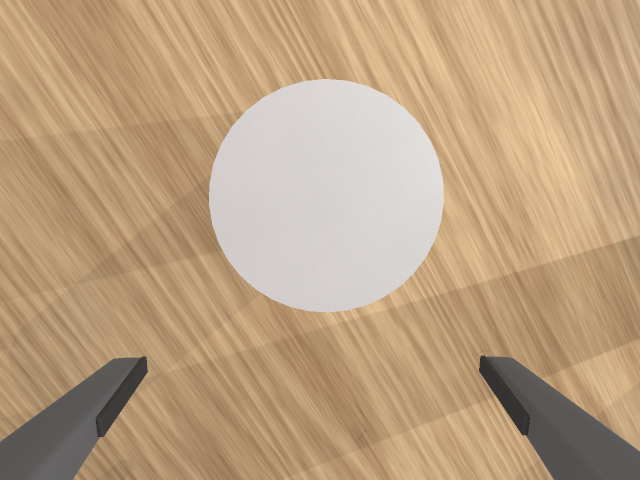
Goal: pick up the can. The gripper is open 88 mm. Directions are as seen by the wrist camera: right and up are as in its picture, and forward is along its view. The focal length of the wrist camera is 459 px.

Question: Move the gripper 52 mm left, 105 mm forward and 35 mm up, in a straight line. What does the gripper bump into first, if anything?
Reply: The can

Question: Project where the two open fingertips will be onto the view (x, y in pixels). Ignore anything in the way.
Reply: [121, 235] and [300, 235]

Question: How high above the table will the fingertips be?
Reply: 29 mm

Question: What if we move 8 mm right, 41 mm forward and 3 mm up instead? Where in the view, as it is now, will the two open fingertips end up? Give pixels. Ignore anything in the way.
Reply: [213, 325] and [461, 324]

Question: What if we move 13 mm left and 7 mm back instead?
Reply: [82, 371] and [435, 370]

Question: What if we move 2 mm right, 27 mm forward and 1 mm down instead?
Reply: [186, 345] and [457, 345]

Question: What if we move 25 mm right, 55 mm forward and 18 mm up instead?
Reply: [266, 278] and [495, 278]

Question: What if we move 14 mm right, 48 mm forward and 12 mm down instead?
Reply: [233, 360] and [470, 360]

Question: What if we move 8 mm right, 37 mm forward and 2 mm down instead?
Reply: [211, 341] and [466, 341]

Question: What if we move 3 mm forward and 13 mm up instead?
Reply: [151, 313] and [475, 313]
